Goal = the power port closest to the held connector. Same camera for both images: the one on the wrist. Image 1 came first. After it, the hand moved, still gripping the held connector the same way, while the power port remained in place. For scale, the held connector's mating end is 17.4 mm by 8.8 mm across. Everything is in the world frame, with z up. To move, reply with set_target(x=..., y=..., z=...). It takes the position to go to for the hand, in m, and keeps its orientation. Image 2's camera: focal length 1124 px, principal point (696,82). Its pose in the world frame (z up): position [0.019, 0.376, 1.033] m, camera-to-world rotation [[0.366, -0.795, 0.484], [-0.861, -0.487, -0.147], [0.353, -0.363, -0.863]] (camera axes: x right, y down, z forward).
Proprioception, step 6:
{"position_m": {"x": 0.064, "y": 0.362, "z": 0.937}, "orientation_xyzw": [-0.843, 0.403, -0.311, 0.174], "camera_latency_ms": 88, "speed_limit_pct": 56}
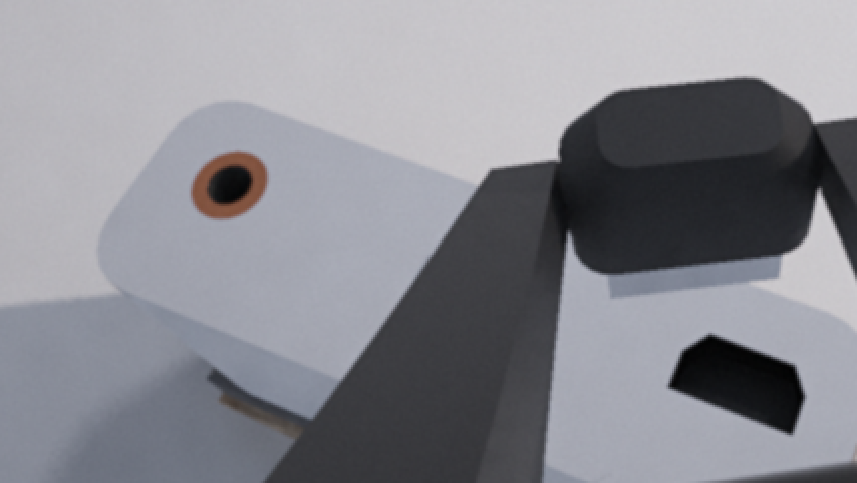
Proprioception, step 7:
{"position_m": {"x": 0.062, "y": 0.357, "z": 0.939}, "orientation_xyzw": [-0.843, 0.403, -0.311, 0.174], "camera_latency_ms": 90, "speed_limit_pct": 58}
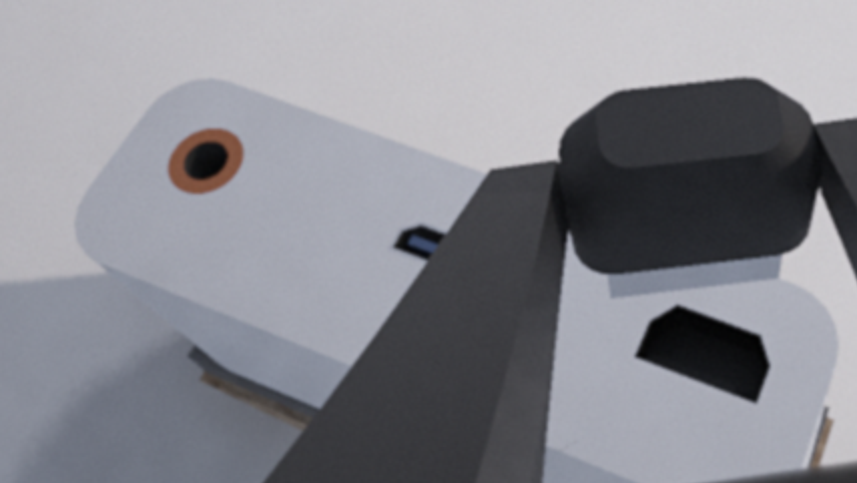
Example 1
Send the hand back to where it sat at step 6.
set_target(x=0.064, y=0.362, z=0.937)
